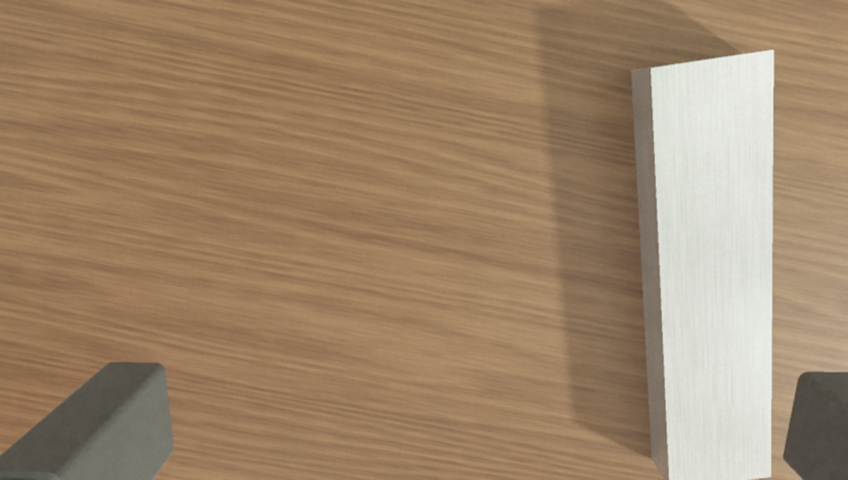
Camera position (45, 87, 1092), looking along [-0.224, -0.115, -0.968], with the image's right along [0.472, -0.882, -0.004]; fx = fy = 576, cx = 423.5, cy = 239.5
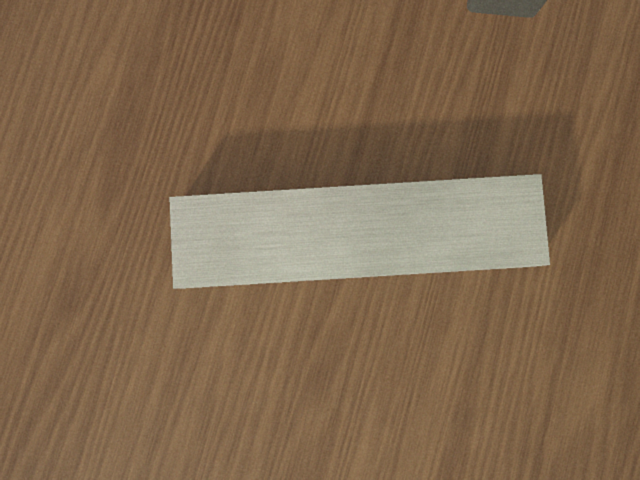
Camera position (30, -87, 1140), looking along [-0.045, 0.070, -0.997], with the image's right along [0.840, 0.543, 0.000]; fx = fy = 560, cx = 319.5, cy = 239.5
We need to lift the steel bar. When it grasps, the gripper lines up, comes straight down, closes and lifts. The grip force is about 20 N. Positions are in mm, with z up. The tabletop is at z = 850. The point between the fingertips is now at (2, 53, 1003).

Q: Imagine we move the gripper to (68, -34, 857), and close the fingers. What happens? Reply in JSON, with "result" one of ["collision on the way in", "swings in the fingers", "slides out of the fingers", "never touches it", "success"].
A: {"result": "swings in the fingers"}
